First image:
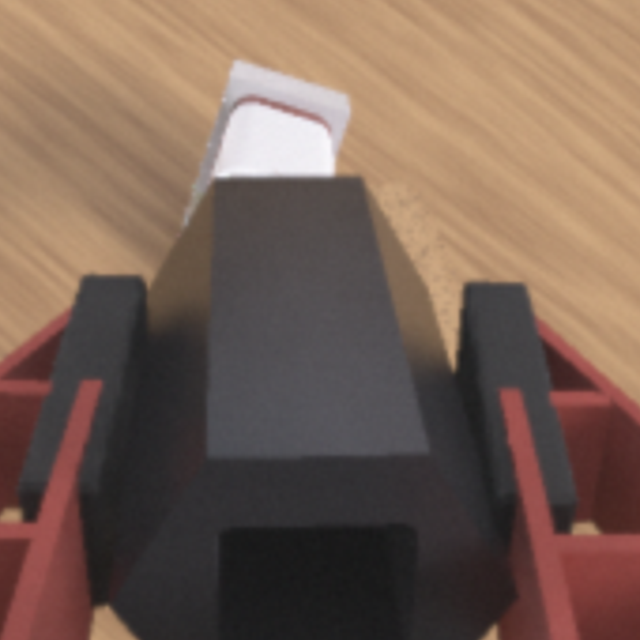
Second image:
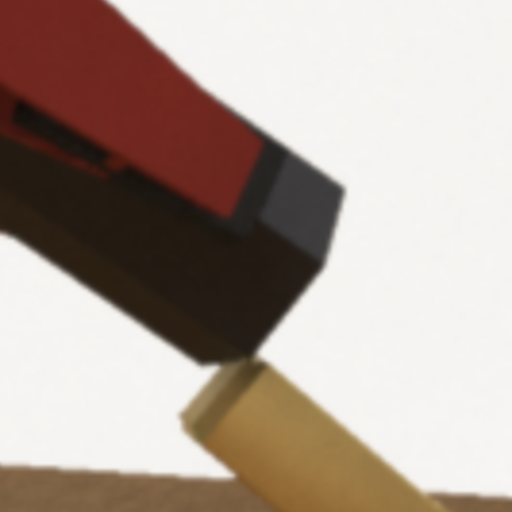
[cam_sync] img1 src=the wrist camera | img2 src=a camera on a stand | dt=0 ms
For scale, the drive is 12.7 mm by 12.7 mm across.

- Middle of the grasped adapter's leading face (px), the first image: (287, 288)
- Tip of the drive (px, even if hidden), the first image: (248, 406)
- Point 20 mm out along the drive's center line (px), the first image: (240, 500)
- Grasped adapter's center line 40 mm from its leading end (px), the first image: (309, 538)
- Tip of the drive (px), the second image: (212, 386)
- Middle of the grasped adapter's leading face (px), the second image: (276, 280)
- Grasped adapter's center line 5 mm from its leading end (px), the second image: (241, 256)
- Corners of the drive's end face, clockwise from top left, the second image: (233, 347), (250, 358), (191, 427), (175, 414)
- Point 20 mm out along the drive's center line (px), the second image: (82, 277)
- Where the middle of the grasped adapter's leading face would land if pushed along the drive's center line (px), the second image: (290, 292)
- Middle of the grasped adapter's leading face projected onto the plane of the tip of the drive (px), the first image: (287, 280)
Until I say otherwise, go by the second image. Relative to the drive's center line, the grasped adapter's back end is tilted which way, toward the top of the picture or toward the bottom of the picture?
Down
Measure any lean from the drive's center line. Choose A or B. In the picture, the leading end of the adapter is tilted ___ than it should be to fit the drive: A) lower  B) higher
B
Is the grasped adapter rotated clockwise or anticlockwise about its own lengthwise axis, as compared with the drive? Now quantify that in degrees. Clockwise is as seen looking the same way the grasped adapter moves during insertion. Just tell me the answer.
Anticlockwise, 18°
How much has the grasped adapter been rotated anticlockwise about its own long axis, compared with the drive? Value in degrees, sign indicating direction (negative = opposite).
18
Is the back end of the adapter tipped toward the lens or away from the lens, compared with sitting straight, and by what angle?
Toward the lens, 5°
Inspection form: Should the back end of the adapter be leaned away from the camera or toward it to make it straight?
The back end should be leaned 5° away from the camera.
